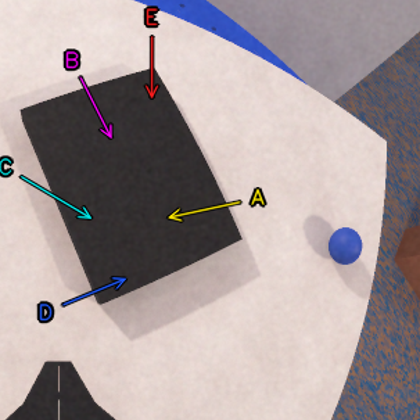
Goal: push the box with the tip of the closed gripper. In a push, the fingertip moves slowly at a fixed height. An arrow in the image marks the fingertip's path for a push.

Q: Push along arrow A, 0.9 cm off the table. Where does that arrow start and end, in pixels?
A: From (239, 202) to (169, 217)

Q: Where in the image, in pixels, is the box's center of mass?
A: (130, 176)

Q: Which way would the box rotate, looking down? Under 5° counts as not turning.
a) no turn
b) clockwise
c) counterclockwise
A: b
